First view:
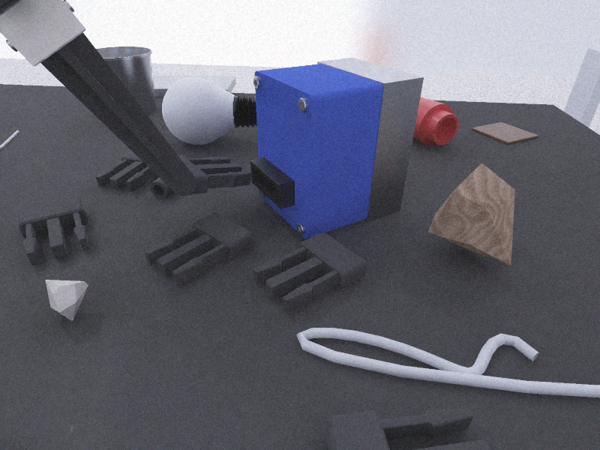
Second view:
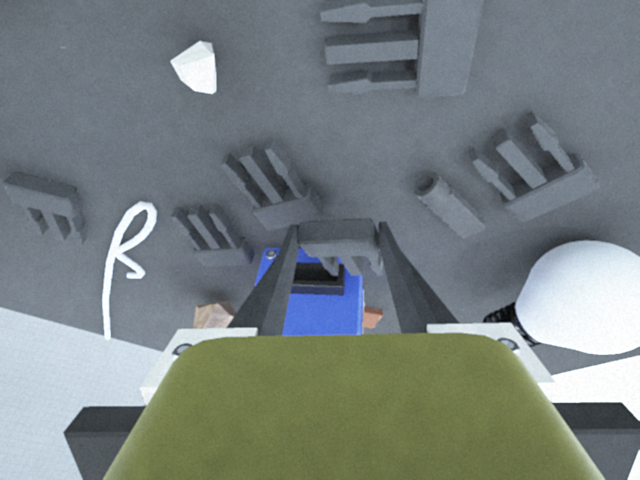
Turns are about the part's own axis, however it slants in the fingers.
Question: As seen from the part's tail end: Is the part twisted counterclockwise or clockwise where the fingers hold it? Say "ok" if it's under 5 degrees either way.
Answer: clockwise

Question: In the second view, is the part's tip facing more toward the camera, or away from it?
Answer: away

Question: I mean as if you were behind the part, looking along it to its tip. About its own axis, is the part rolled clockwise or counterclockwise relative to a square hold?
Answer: clockwise

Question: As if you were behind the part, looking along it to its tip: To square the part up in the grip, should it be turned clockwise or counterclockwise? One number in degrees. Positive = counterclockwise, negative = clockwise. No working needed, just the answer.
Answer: 6

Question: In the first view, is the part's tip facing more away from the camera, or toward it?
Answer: away
